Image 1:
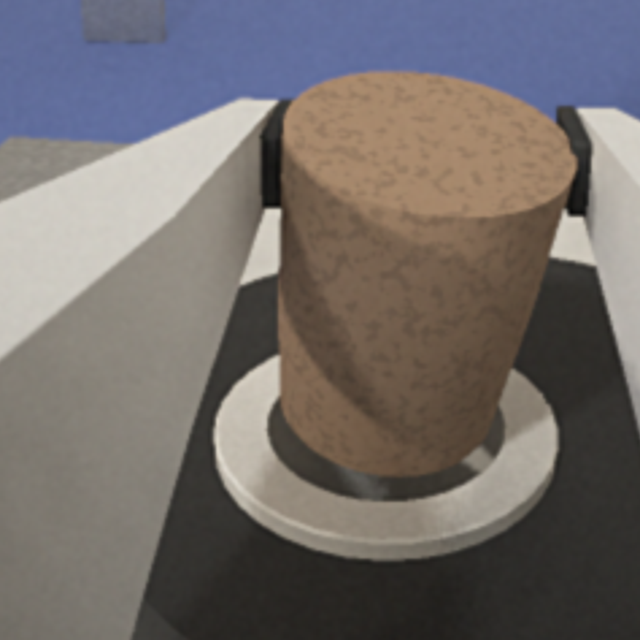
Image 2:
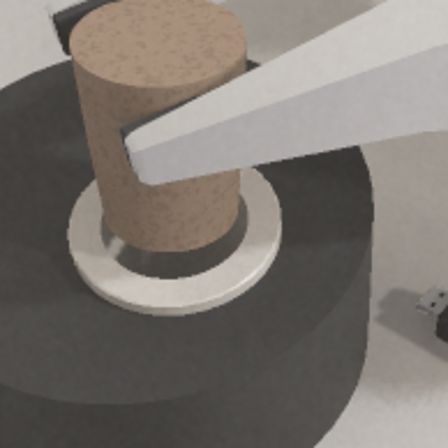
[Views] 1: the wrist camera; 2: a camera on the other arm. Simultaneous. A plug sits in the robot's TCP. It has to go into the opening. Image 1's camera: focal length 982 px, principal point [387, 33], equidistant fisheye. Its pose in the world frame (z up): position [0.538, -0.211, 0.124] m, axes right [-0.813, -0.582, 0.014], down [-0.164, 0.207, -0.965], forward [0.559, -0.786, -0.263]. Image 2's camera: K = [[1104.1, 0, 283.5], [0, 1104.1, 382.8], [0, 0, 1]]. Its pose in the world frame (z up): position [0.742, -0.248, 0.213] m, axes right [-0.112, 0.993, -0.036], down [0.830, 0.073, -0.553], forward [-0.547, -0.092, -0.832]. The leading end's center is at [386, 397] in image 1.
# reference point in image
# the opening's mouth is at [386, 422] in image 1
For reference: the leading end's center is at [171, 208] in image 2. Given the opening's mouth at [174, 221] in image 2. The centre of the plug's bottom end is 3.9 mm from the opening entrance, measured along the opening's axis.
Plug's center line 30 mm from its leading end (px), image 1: [421, 195]
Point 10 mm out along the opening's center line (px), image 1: [387, 358]
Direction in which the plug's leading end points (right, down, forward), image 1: [-0.12, 0.92, 0.38]
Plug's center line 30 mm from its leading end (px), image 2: [161, 75]
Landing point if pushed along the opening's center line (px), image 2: [173, 221]
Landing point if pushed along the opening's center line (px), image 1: [386, 422]

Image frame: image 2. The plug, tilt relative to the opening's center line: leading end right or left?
Left

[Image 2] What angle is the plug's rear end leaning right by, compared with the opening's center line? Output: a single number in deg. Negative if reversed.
+5

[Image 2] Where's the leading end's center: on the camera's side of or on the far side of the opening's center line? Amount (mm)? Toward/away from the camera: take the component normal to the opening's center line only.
0 mm

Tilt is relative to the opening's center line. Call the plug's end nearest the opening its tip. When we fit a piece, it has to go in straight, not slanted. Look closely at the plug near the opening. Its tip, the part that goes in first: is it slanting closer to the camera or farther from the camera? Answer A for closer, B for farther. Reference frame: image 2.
A

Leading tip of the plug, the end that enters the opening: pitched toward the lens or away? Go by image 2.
Toward the lens
